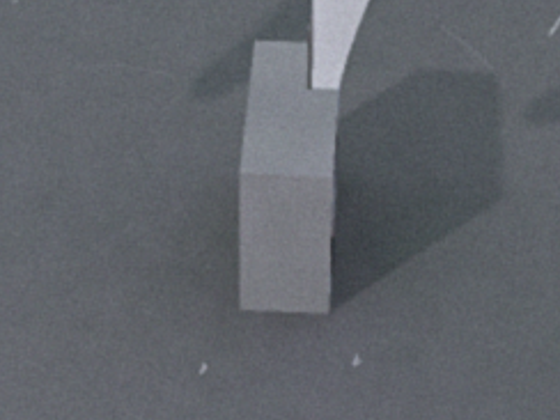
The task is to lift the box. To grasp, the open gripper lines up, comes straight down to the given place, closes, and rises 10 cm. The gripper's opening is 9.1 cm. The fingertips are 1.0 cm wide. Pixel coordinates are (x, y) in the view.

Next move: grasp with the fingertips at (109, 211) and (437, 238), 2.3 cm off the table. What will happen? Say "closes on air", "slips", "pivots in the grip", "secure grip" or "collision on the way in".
secure grip
